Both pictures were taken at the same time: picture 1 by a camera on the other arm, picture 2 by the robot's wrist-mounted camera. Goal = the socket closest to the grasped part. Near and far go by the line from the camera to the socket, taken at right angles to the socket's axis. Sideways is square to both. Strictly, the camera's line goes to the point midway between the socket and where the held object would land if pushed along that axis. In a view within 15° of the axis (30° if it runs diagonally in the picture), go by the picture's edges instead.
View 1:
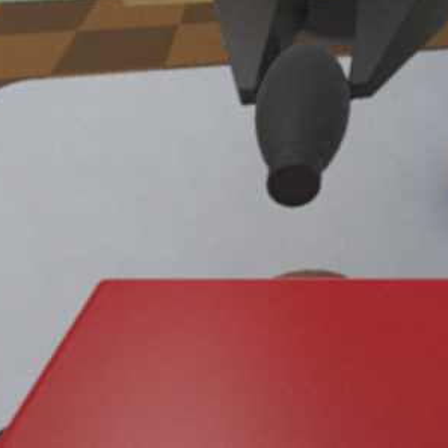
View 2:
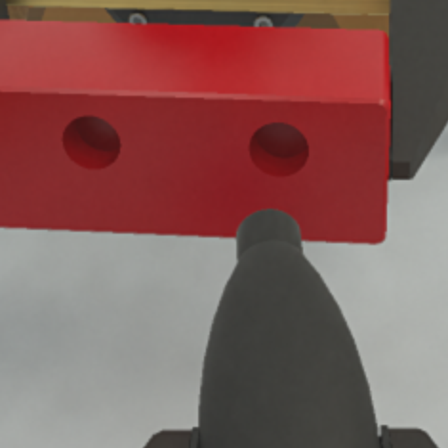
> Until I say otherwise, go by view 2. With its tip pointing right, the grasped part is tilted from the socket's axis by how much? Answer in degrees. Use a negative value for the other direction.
-11.9
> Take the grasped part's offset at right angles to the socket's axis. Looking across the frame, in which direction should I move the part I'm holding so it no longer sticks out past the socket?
To the left.
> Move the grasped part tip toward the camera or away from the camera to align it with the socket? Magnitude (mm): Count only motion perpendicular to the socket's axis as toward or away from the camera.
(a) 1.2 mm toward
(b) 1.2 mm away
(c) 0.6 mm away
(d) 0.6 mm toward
b
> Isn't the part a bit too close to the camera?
Yes
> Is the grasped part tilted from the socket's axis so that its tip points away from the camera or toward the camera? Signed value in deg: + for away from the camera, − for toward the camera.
-4.6
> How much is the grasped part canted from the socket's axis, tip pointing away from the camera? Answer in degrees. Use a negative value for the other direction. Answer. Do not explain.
-4.6
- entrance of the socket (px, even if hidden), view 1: (255, 326)
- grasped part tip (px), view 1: (293, 186)
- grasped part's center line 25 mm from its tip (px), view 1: (302, 117)
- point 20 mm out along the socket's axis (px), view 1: (292, 220)
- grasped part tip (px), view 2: (268, 234)
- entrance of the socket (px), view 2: (278, 149)
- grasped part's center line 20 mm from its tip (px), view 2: (279, 343)
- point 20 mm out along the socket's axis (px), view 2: (263, 212)
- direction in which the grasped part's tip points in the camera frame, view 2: [-0.11, -0.42, 0.90]
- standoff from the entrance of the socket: 27.1 mm
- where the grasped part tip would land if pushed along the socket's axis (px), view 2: (287, 145)
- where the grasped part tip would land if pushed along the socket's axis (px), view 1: (243, 322)
